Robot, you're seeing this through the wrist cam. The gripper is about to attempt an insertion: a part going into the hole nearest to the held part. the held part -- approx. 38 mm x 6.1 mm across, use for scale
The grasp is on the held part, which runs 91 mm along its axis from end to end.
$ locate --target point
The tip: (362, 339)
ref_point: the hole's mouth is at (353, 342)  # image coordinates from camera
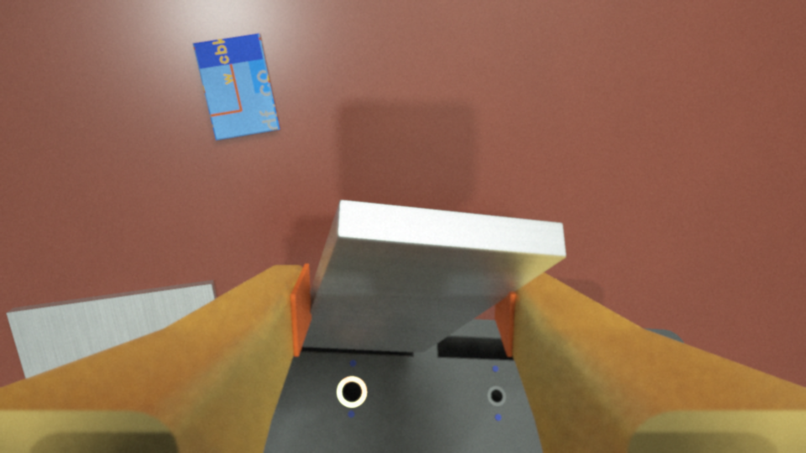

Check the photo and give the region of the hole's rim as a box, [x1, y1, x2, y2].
[291, 328, 412, 355]
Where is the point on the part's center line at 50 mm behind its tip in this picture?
(399, 295)
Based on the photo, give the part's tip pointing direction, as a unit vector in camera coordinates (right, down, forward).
[-0.23, 0.37, 0.90]
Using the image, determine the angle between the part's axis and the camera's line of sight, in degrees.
14.7°
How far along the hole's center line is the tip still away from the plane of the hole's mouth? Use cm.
Can't tell exactly when looking along the axis: about 0.3 to 2.3 cm. A look from the side would help.
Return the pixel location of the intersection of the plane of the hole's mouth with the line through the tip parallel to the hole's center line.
(356, 347)
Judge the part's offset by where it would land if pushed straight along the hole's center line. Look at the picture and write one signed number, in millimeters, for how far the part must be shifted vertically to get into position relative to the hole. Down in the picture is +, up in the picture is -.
-2 mm
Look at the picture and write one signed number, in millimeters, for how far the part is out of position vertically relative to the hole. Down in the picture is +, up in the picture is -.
+2 mm
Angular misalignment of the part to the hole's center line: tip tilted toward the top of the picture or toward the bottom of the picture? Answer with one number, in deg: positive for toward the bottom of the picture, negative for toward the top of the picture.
-0.9
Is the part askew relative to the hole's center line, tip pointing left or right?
left
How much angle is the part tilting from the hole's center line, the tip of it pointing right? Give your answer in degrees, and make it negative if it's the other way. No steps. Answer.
-1.7
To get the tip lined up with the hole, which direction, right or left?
left
